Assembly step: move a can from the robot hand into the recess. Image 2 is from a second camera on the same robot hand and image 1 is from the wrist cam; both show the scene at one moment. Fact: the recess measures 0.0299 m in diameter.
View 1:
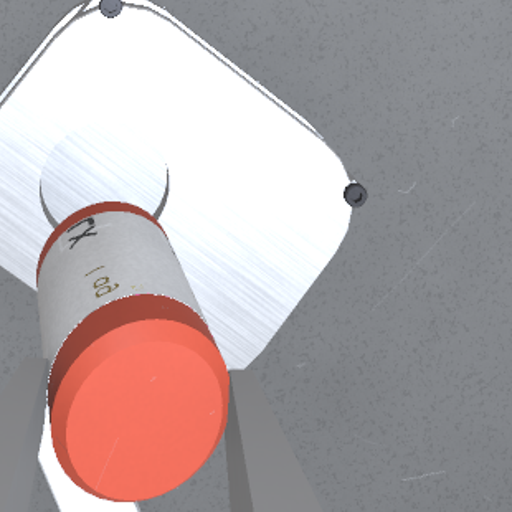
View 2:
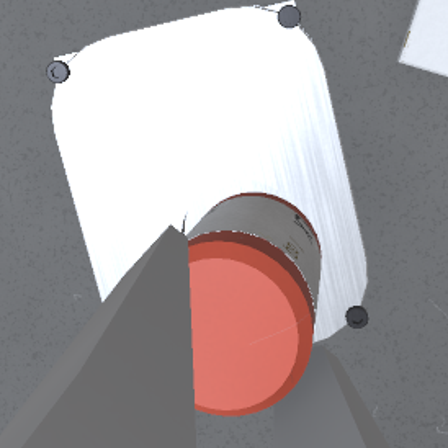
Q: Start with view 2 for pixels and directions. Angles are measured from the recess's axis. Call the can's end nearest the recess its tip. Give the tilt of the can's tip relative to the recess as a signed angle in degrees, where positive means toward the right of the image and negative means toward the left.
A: +5°

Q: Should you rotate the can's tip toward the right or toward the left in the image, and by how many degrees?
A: Toward the left, 5°

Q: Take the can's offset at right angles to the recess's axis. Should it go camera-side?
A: No.

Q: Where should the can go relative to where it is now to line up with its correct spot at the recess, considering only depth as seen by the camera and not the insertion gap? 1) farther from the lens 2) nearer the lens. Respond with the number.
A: 1

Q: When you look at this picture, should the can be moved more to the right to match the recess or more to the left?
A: left

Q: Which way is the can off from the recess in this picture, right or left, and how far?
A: Right, 3.9 mm

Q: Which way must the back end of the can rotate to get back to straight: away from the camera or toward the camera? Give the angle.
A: Away from the camera, 4°
